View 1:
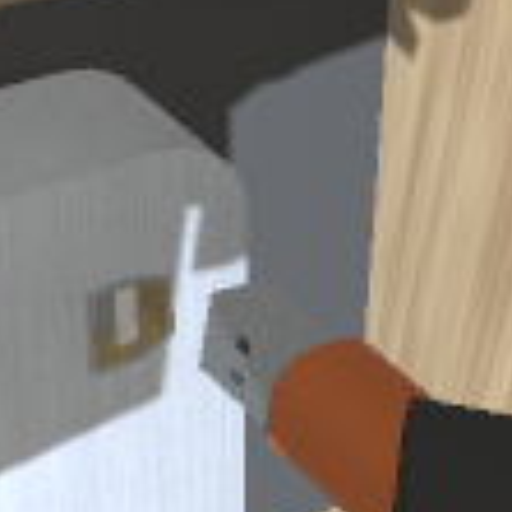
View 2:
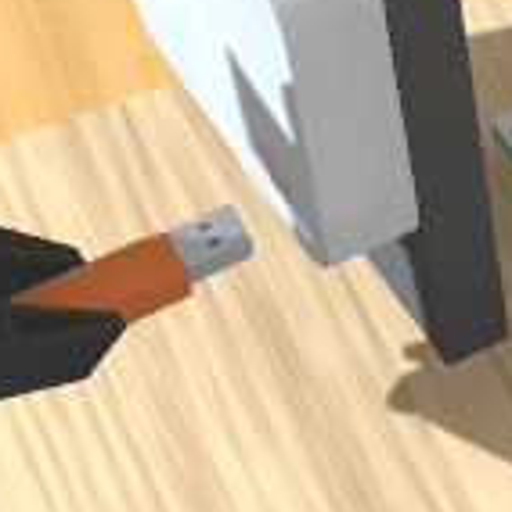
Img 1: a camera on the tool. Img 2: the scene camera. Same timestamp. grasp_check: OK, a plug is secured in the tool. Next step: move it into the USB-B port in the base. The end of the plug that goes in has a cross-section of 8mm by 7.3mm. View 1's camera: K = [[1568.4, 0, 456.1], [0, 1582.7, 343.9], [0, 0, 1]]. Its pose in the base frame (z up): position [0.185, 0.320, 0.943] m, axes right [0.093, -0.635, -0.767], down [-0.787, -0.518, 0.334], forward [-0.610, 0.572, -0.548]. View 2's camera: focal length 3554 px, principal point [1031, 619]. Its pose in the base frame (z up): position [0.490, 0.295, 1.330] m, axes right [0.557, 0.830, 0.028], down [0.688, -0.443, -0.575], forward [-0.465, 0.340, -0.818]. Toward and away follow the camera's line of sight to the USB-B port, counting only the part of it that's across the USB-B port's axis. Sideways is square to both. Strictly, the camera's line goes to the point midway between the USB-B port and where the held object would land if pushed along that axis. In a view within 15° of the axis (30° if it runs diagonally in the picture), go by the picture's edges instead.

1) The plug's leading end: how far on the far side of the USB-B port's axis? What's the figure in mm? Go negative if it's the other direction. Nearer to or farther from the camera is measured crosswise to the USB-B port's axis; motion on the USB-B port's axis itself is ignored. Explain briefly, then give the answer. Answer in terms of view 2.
View 2: tip at [242, 232], USB-B port at [276, 174]
View 1: tip at [236, 319], USB-B port at [131, 320]
Let g be the gap along the axis, d the offset away from view 2's camera, and s the offset downward in view 2
s ≈ 6.4 mm
In view 2 it looks 9.2 mm out along the axis: 0.98 g + 0.21 d = 9.2
In view 1 it looks 6.6 mm out along the axis: 0.72 g + 0.67 d - 0.19 s = 6.6
Solving: g = 8.9 mm, d = 2.0 mm
Answer: 2.0
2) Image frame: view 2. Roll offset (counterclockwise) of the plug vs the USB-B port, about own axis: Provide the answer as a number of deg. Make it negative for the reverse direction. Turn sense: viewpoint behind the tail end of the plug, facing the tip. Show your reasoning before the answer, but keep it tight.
Across its tip, its midline runs from [231, 215] to [254, 250]
Matched to the USB-B port, that would run from [232, 217] to [253, 248]
So it's rolled about 9° clockwise
Answer: -9
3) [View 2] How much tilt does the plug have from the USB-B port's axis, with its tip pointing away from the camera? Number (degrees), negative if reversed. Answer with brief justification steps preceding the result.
If it were straight, the plug would be seen about 79° from end-on
It's seen about 81° from end-on
Its tail end leans 81 - 79 = 2° away from the camera, so its tip points toward the camera
Answer: -2
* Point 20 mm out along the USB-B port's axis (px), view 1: [249, 438]
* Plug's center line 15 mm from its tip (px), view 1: [337, 409]
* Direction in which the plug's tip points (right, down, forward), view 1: [-0.66, -0.52, 0.54]
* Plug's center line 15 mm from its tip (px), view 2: [160, 270]
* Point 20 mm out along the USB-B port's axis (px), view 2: [167, 223]
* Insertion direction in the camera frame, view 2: [0.83, -0.44, 0.34]
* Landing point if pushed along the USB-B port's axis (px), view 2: [291, 211]
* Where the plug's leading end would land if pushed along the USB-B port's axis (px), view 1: [184, 271]
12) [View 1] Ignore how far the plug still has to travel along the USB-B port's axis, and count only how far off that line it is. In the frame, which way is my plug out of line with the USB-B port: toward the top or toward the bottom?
top
